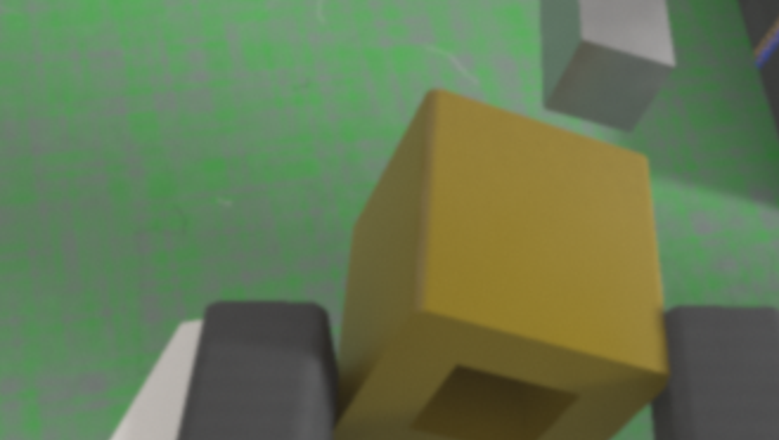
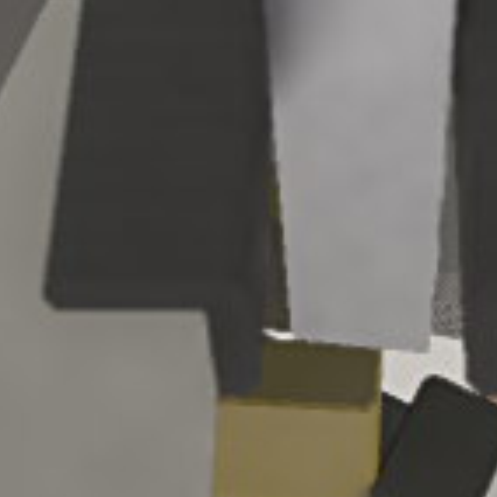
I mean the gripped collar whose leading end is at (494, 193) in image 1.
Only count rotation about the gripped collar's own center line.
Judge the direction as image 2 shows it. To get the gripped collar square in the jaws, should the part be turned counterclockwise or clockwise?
clockwise
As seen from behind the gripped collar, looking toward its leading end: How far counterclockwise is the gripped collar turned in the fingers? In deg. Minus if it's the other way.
-24
